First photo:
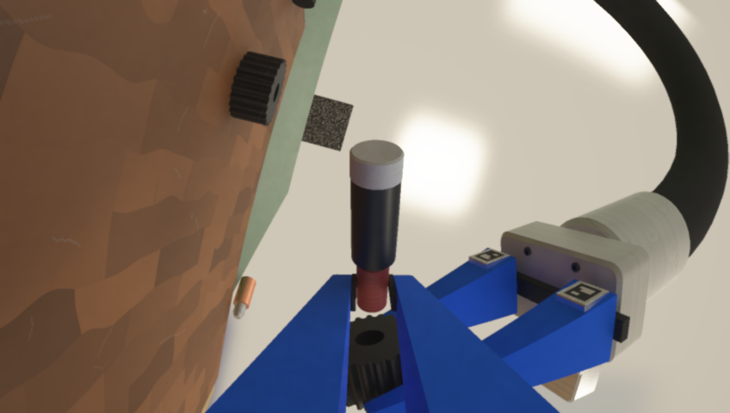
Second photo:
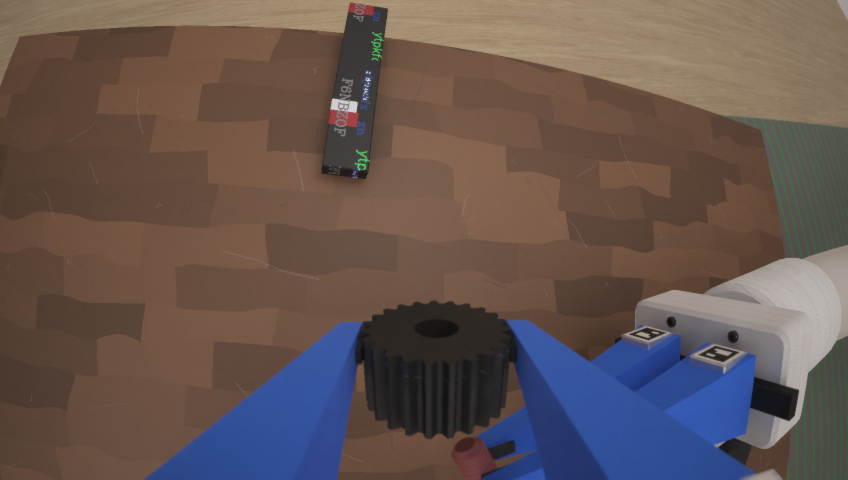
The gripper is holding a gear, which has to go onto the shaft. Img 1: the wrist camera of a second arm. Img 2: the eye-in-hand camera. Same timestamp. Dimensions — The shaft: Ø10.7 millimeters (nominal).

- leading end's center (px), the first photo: [369, 337]
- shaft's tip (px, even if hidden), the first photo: [371, 305]
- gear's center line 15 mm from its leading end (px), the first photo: [375, 367]
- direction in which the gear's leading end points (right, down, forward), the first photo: [-0.17, -0.97, -0.20]
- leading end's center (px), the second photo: [436, 396]
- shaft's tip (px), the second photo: [464, 444]
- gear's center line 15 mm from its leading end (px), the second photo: [436, 349]
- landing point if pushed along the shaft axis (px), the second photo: [464, 444]
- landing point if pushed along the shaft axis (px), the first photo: [370, 304]
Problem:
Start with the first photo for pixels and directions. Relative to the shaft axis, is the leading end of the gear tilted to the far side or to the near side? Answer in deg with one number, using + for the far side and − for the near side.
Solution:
22.8
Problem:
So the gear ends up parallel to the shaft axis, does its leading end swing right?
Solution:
yes
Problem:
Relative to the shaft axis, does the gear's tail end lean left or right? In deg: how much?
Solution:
11.1 degrees right
